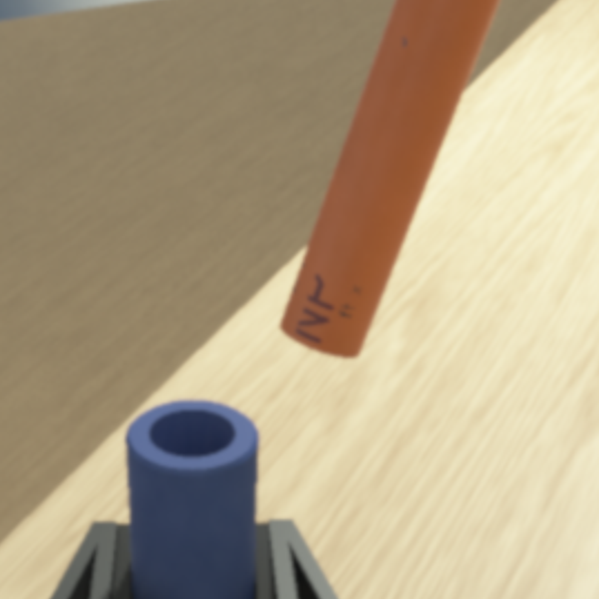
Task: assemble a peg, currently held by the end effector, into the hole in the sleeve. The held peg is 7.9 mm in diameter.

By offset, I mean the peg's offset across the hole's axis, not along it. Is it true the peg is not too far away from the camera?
No
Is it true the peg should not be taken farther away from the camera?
Yes
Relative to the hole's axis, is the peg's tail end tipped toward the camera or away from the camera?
away
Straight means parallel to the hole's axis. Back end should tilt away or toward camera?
toward
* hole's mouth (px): (192, 432)
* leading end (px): (319, 339)
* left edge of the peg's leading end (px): (278, 325)
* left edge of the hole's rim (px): (148, 431)
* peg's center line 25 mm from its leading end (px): (423, 64)
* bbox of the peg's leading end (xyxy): [278, 320, 360, 358]
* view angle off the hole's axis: 56 degrees
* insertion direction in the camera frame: [-0.01, 0.82, 0.57]
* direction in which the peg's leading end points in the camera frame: [-0.31, 0.86, 0.40]
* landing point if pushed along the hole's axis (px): (314, 418)
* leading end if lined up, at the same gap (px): (191, 352)
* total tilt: 20 degrees
